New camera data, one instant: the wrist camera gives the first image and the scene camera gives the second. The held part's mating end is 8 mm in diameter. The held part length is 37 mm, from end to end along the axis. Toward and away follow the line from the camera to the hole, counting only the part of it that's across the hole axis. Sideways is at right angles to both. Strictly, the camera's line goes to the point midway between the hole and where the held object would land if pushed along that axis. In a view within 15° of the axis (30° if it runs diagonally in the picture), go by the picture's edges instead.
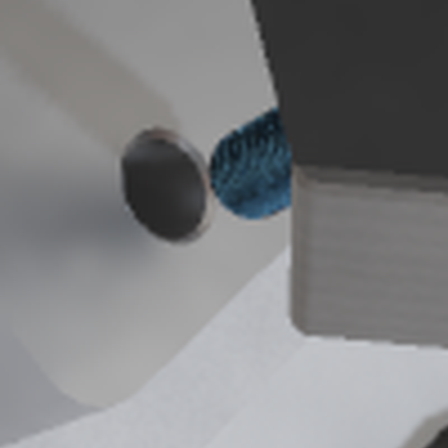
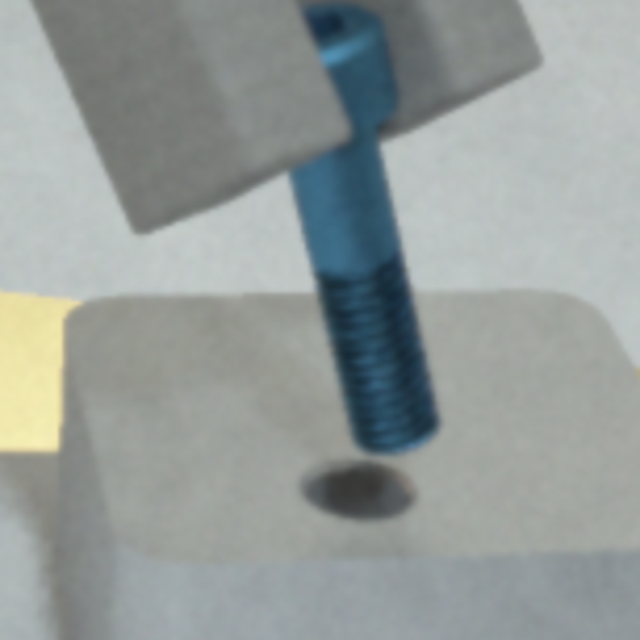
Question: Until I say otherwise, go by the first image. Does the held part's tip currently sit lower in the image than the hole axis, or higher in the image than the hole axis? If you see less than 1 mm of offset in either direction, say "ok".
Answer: Lower
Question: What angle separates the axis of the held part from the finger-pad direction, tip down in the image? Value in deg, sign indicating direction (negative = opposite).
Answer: -11
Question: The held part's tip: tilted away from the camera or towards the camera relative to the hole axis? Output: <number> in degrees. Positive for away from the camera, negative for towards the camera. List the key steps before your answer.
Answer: If it were straight, the held part would be seen about 43° from end-on
It's seen about 26° from end-on
Its rear end leans 43 - 26 = 17° towards the camera, so its tip points away from the camera
Answer: +17
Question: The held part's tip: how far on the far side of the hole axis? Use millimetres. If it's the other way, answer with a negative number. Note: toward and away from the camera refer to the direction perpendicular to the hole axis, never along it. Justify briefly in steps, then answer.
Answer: The first image: tip at (249, 175), hole at (169, 186)
The second image: tip at (396, 433), hole at (358, 489)
Let g be the gap along the axis, d the offset away from the first image's camera, and s the offset downward in the first image
s ≈ 2.3 mm
In the first image it looks 6.5 mm out along the axis: 0.65 g + 0.76 d - 0.01 s = 6.5
In the second image it looks 2.7 mm across the axis (right is positive): 1.0 d + 0.06 s = 2.7
Solving: g = 7.0 mm, d = 2.6 mm
Answer: +2.6
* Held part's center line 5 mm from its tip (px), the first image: (273, 163)
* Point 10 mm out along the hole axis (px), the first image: (238, 150)
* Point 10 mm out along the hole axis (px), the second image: (369, 388)
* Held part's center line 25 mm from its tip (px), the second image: (335, 167)
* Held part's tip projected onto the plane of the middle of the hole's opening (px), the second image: (389, 504)
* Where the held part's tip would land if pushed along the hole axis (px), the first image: (200, 199)
